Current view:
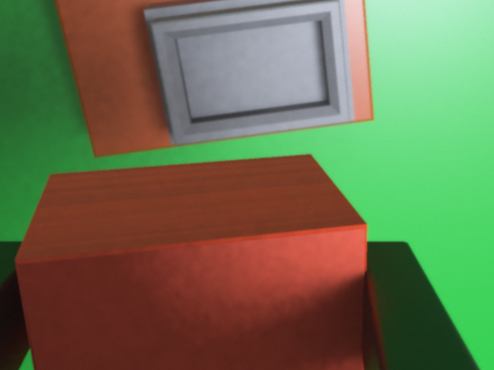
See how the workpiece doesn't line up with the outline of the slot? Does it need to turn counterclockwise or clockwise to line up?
counterclockwise

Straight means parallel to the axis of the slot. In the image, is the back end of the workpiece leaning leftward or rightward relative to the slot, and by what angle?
Rightward, 8°

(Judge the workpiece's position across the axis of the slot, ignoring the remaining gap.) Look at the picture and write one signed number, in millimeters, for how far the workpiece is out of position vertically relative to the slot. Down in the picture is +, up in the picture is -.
+4.2 mm

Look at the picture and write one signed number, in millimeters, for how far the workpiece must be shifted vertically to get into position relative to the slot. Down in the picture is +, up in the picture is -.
-4.2 mm

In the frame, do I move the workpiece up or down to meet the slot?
up

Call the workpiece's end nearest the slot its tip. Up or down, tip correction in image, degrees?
Up 3°

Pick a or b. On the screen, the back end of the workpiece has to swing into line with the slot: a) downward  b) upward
a

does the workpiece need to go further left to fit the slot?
no
